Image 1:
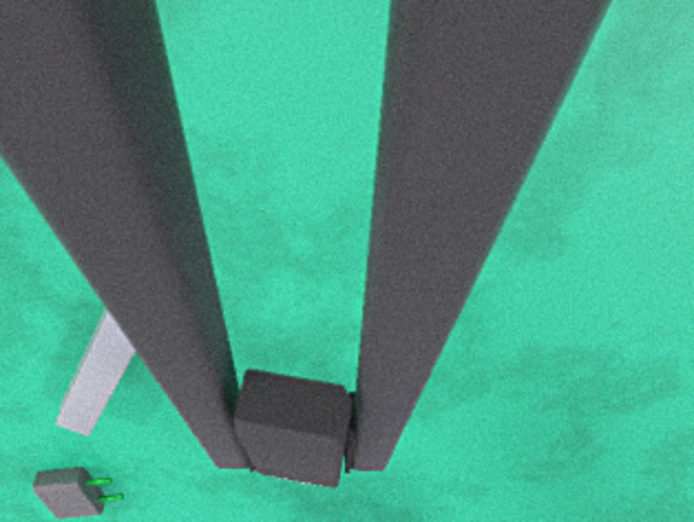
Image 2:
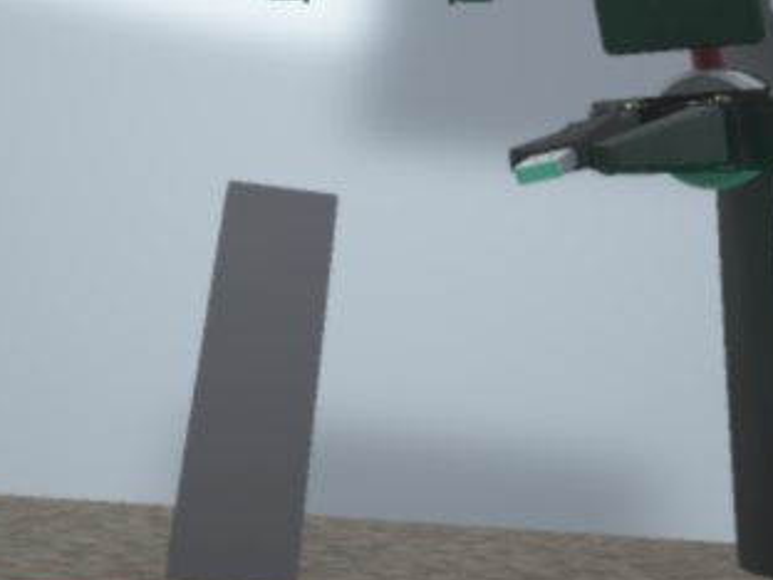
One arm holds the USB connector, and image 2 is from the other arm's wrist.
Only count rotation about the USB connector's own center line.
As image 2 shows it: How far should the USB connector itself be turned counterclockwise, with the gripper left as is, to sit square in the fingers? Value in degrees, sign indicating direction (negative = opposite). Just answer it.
-10
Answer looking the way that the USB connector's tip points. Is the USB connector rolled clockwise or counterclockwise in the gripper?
clockwise
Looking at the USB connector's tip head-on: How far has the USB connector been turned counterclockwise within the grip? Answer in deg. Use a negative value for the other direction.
10
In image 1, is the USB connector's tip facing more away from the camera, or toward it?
away
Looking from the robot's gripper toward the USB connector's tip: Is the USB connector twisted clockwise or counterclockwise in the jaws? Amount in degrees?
10 degrees clockwise
